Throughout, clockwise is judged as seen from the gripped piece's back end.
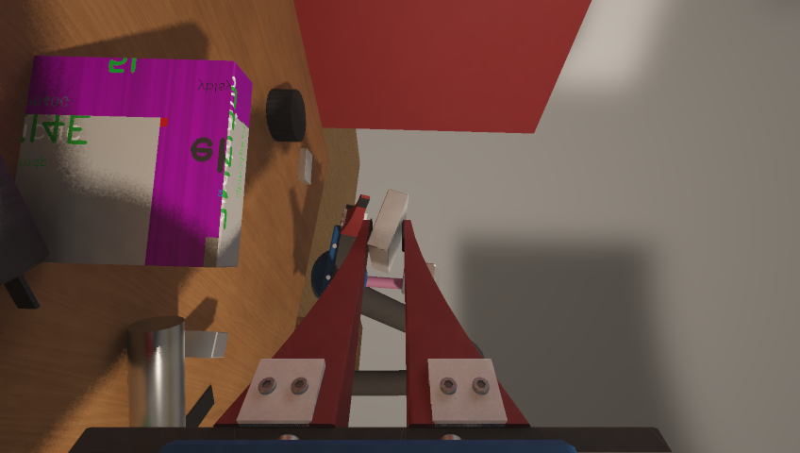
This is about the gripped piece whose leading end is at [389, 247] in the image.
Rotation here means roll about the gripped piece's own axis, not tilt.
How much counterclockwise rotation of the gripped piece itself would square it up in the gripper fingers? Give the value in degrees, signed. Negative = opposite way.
+19.0
